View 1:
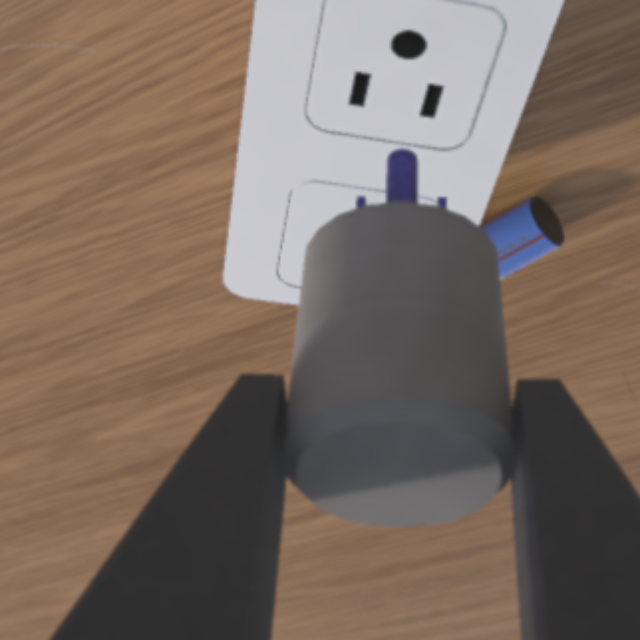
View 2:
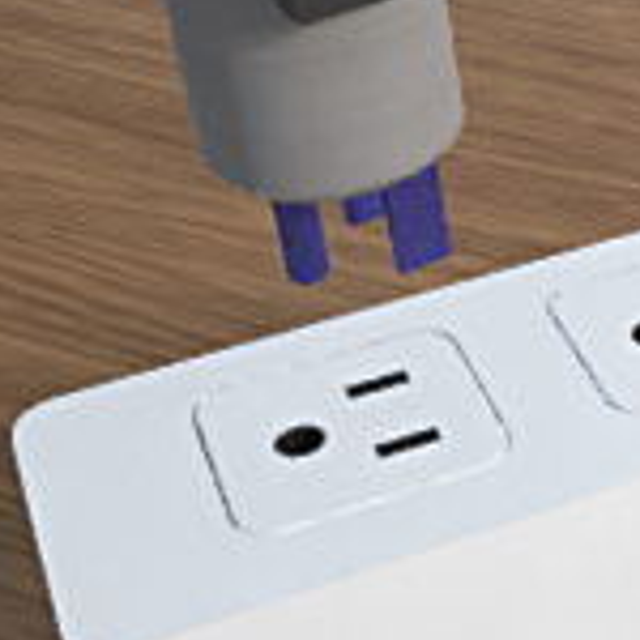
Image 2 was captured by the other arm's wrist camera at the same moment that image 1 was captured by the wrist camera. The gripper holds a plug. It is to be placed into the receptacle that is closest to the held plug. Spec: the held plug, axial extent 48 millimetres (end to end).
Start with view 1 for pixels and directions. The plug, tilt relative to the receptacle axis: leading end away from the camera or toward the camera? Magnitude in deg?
0 degrees
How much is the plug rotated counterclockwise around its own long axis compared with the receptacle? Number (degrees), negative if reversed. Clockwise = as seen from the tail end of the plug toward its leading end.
+11
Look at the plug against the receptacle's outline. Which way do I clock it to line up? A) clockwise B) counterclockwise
A
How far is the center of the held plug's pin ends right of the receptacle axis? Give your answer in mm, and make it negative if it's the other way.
0
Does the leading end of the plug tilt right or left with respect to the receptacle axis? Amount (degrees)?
0 degrees
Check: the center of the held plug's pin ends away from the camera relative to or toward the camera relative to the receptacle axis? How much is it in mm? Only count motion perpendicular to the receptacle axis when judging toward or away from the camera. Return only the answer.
away, 5 mm
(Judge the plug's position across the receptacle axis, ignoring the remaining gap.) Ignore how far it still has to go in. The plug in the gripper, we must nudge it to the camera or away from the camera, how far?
To the camera, 5 mm.
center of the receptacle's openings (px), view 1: [401, 72]
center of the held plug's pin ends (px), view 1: [402, 185]
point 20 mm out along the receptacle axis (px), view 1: [400, 152]
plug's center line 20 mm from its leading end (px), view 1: [400, 286]
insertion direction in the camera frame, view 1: [0.02, -0.66, 0.75]
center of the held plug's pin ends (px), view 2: [358, 256]
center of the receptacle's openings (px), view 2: [349, 426]
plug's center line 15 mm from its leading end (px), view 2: [336, 144]
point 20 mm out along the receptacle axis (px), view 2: [322, 288]
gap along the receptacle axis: 22 mm
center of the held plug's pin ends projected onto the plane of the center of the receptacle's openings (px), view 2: [386, 407]
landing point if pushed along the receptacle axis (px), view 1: [403, 95]
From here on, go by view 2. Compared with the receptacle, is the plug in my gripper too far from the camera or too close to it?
It's too far from the camera.
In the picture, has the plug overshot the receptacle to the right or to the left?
It has overshot to the right.
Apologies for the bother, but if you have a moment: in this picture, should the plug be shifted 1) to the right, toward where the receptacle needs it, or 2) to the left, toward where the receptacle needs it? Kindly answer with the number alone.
2
